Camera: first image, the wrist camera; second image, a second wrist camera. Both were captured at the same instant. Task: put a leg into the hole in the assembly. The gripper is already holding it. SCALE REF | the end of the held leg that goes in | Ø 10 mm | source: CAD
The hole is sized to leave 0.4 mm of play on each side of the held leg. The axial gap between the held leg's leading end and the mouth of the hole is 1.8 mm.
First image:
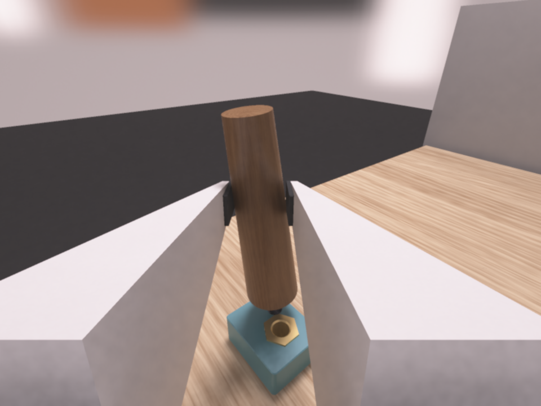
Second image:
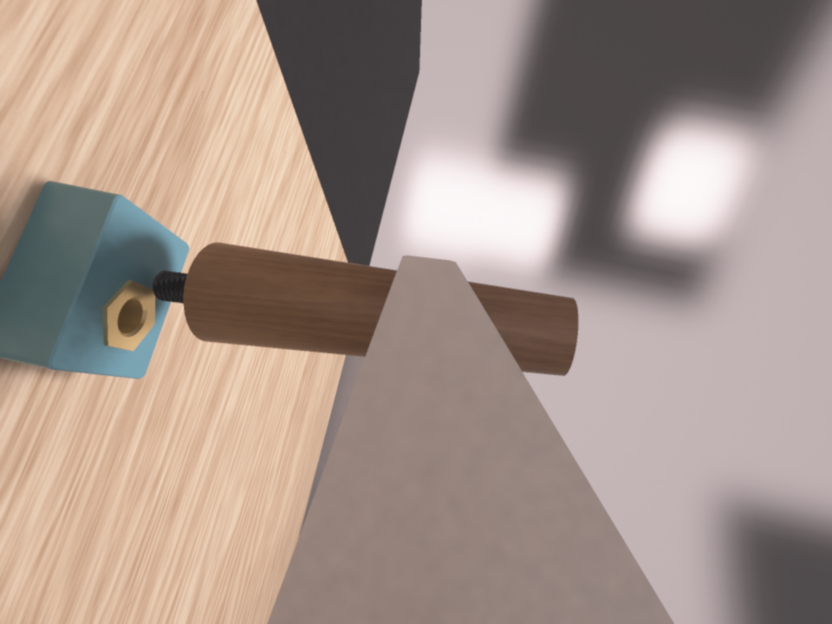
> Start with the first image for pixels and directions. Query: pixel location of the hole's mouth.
[280, 328]
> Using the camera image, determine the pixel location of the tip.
[275, 309]
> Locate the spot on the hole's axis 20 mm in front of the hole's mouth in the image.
[281, 305]
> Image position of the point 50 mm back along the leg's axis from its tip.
[266, 249]
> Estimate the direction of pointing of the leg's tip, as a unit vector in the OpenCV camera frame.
[0.11, 0.87, 0.49]
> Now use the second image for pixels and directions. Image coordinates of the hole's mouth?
[133, 316]
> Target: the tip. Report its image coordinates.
[162, 285]
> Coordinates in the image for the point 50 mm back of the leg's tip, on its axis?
[311, 304]
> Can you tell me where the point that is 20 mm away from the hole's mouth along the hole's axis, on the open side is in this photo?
[196, 330]
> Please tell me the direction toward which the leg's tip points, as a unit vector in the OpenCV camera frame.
[-0.99, -0.12, 0.11]
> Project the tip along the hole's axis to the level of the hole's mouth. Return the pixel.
[157, 284]
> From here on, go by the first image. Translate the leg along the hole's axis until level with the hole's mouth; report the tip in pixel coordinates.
[274, 311]
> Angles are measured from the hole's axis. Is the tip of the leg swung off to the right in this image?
Yes.
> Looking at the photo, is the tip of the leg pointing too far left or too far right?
It's pointing too far right.
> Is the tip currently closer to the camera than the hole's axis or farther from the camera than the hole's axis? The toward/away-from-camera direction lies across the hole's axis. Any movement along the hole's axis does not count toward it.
farther
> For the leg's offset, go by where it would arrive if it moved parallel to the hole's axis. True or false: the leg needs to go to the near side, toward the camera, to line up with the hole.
True
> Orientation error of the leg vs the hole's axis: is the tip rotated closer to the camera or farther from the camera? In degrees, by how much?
farther, 1°
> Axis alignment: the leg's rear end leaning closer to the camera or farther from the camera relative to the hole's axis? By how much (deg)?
closer, 1°
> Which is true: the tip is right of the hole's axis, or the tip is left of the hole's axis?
left
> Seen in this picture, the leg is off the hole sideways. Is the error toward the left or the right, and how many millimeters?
Toward the left, 4.0 mm
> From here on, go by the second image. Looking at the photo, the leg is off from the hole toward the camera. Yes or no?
No
